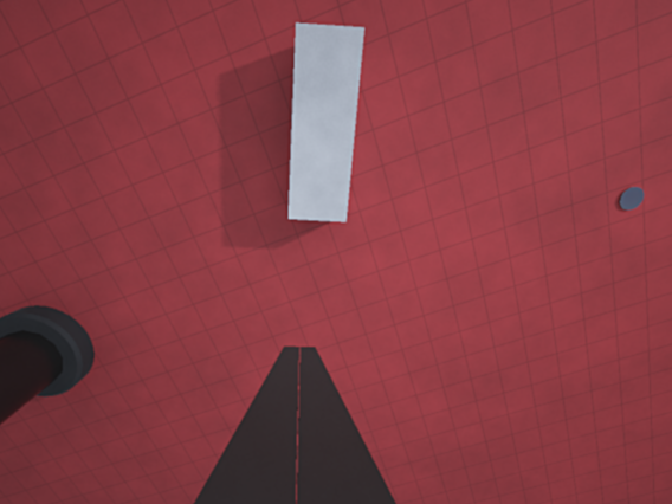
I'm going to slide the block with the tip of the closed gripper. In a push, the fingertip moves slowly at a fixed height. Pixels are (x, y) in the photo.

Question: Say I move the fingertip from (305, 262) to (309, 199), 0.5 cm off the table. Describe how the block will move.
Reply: It slides along with almost no turn.
